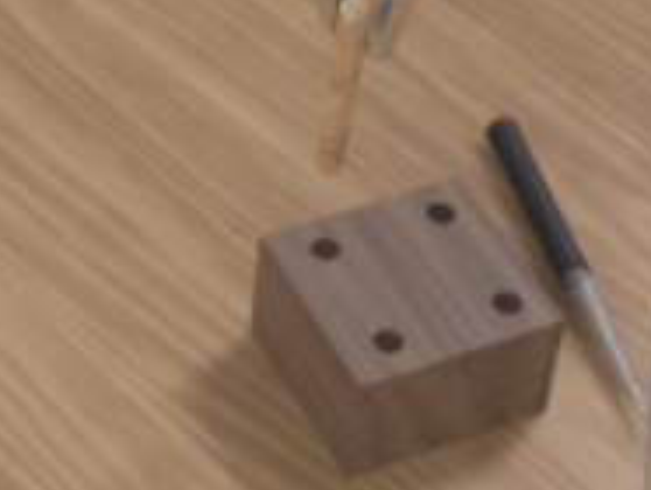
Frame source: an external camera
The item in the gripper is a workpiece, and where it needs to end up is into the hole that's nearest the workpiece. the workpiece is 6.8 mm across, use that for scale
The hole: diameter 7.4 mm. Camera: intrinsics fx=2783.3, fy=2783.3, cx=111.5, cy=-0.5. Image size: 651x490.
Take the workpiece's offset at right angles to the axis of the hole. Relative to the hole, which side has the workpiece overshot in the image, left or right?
Left
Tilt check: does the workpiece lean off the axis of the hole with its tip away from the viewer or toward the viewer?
away
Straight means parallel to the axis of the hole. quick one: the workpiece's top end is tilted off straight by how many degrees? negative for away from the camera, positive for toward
+17.8°
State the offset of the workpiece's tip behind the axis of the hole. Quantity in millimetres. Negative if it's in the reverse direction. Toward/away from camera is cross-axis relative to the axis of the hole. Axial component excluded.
-4.0
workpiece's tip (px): (328, 163)
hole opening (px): (325, 249)
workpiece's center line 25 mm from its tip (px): (337, 111)
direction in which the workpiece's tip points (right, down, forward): [-0.02, 0.52, 0.86]
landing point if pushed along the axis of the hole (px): (316, 259)
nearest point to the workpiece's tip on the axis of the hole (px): (337, 152)
